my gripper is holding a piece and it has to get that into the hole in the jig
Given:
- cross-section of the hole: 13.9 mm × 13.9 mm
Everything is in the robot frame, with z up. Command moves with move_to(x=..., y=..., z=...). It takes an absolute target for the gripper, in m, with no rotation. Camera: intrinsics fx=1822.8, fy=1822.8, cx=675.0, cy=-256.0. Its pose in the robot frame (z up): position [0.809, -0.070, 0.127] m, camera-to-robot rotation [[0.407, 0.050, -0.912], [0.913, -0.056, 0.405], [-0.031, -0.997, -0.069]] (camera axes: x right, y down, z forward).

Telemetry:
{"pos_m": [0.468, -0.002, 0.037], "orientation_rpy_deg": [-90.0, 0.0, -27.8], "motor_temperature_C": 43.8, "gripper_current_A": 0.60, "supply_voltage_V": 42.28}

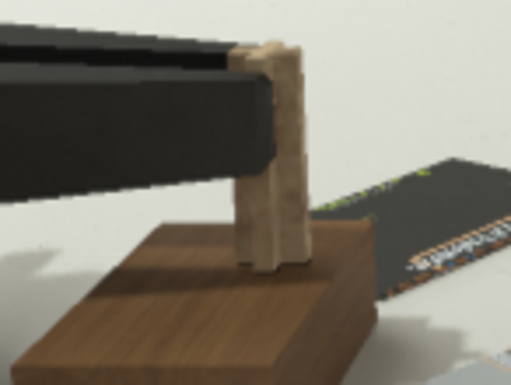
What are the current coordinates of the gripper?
[0.468, -0.002, 0.037]
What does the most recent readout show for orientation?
[-90.0, 0.0, -27.8]
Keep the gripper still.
move_to(x=0.468, y=-0.002, z=0.037)
